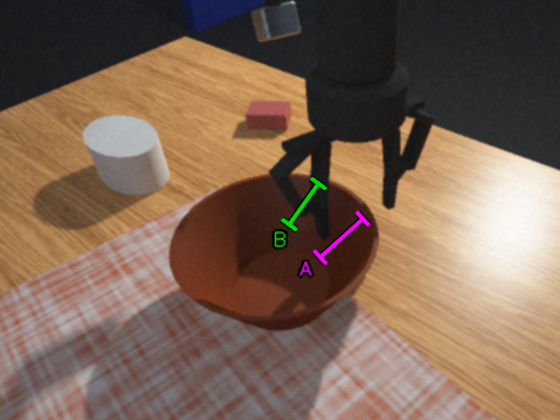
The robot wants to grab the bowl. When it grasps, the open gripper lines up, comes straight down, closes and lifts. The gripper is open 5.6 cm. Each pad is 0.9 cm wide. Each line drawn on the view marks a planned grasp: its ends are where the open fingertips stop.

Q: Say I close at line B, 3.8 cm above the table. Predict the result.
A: It swings in the fingers, since they grip too far from its center of mass.
